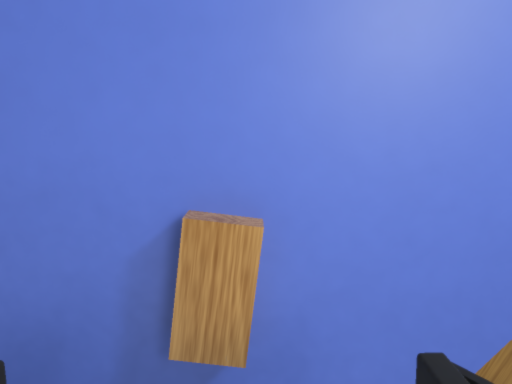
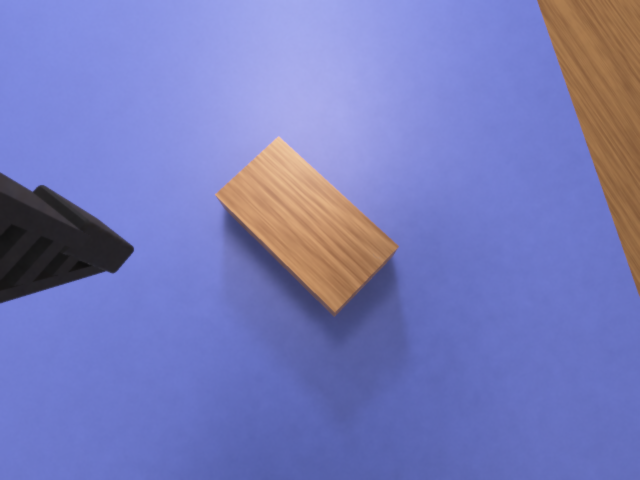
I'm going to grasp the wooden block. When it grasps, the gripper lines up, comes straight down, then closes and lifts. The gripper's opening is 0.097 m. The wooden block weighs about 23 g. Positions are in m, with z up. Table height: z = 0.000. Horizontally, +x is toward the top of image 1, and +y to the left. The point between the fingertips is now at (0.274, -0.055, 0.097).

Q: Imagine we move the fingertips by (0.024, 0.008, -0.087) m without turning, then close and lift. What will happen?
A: It slips out as the fingers close.
